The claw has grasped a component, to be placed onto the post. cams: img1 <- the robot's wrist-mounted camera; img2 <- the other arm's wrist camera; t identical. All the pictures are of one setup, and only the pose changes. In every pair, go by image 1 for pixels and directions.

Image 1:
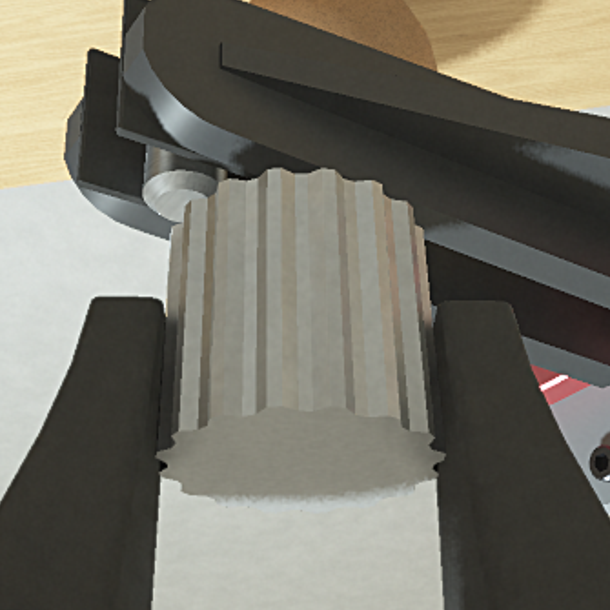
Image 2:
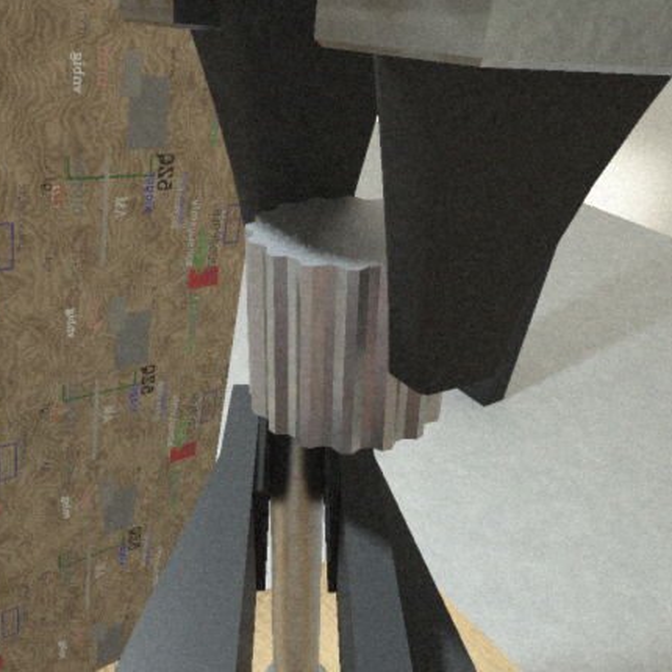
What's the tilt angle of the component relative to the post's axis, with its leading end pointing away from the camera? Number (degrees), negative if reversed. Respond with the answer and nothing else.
0.0
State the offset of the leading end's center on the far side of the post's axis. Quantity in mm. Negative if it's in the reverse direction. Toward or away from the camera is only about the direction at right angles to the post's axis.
-0.6
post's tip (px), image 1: (183, 206)
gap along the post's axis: 4.6 mm

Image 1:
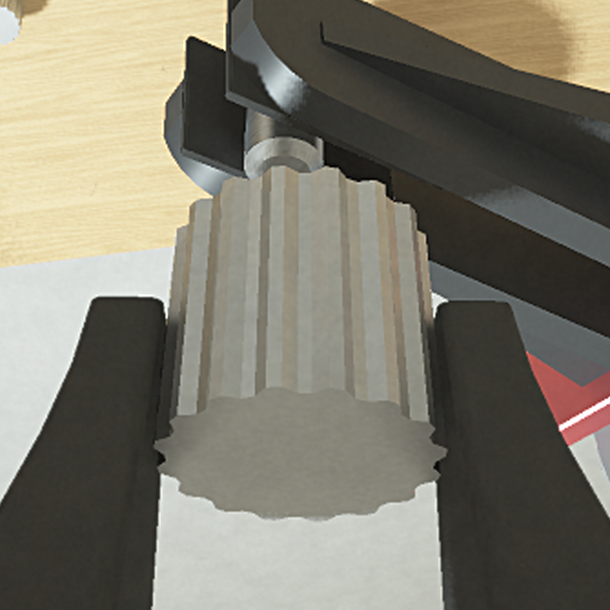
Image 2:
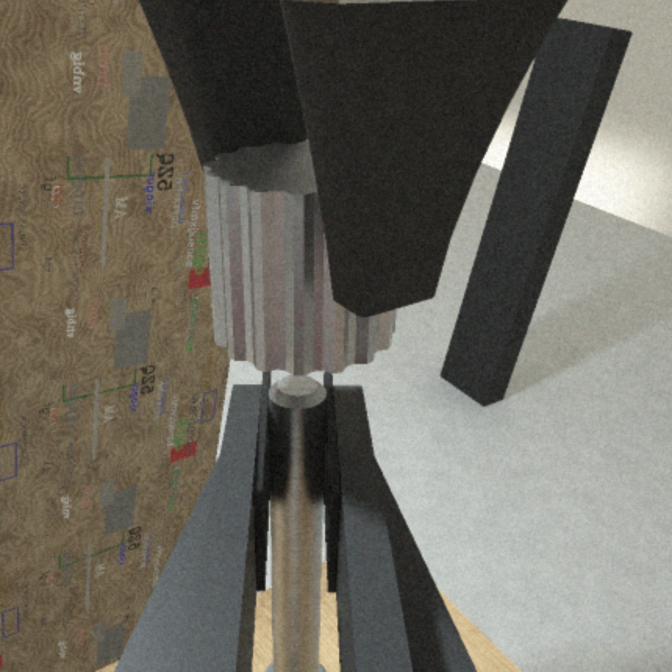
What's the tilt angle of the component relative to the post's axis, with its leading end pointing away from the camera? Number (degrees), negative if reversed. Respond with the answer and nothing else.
-0.4
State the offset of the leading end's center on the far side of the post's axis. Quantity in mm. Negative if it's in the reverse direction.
+0.2
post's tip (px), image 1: (283, 174)
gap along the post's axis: 9.7 mm

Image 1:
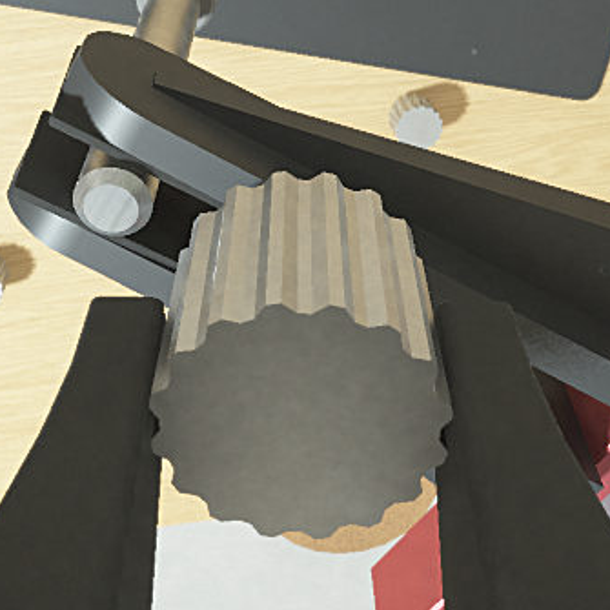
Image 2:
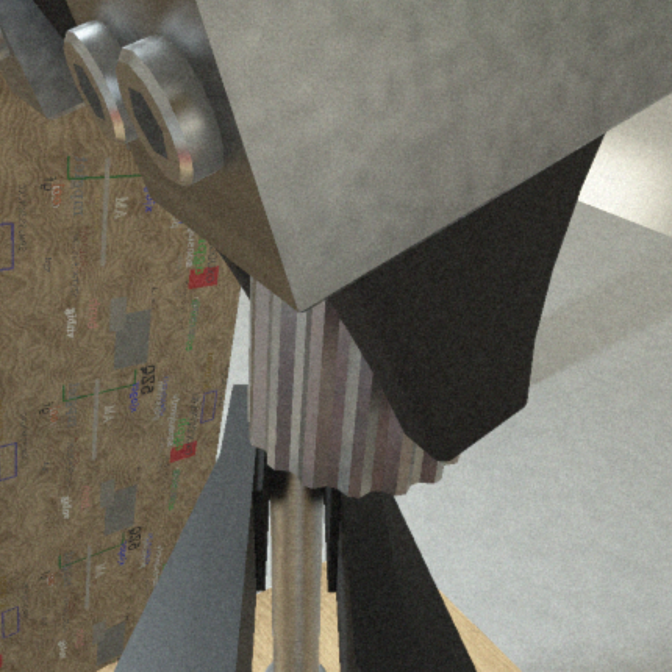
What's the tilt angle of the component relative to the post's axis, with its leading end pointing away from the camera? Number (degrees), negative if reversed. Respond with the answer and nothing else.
+2.8
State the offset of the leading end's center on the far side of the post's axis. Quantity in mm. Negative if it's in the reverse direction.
+1.0
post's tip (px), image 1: (110, 208)
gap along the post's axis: 6.3 mm

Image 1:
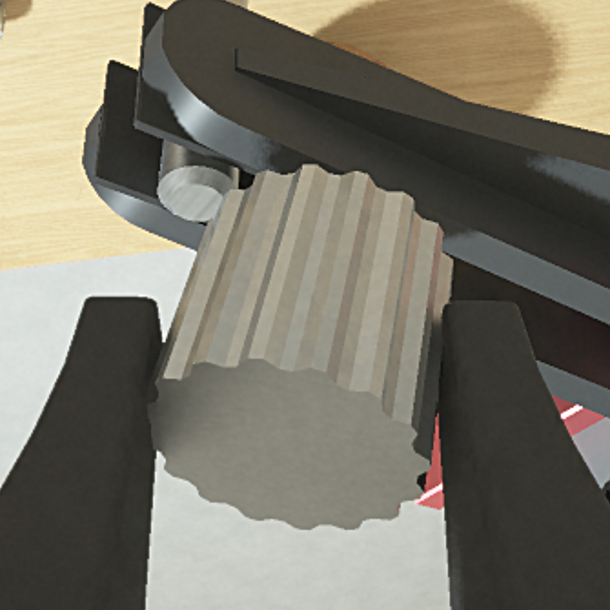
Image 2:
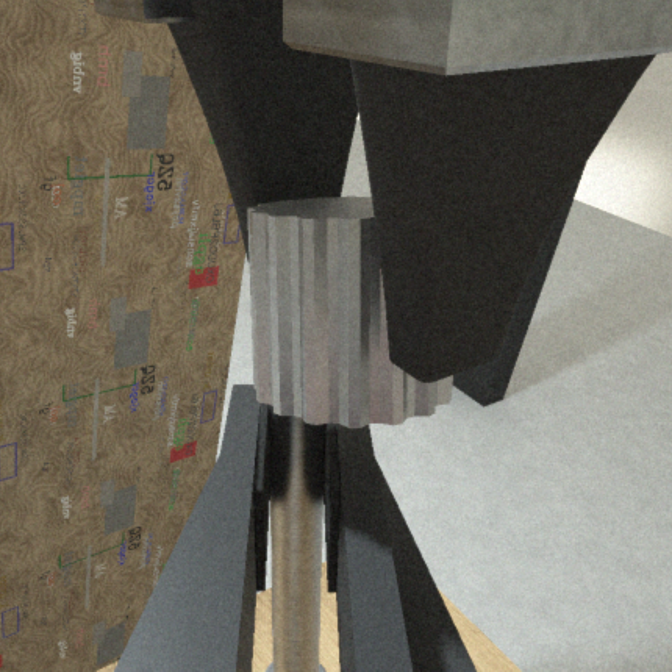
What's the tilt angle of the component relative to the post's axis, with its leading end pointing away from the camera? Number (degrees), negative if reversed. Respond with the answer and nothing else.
+4.9
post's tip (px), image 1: (197, 203)
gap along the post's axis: 6.7 mm

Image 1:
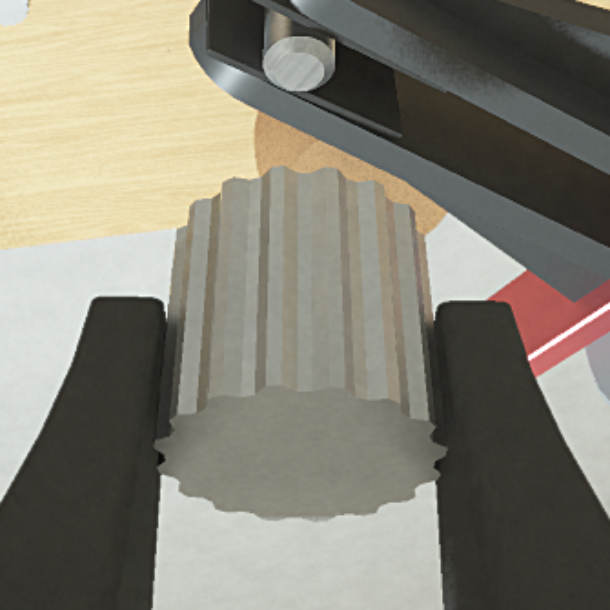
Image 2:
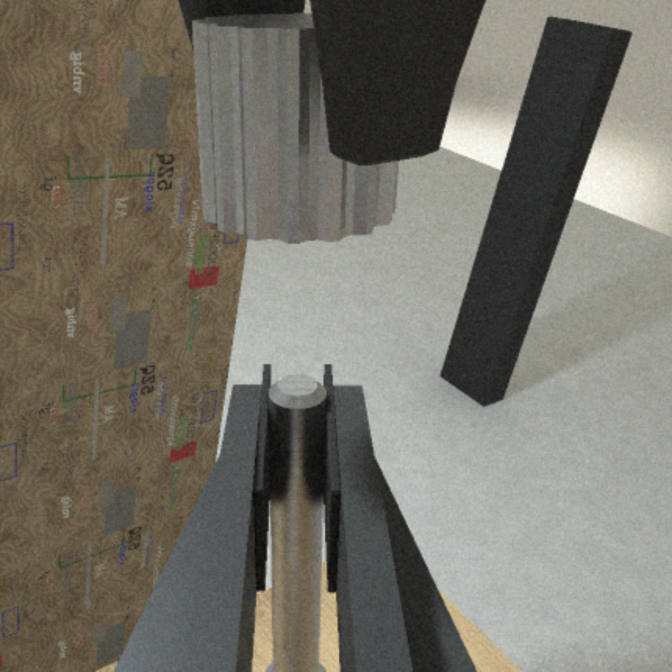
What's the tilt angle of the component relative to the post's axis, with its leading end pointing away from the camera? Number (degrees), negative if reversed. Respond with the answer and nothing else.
0.0
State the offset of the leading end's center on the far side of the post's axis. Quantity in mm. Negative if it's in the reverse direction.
0.0
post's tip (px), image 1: (299, 72)
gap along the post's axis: 25.5 mm
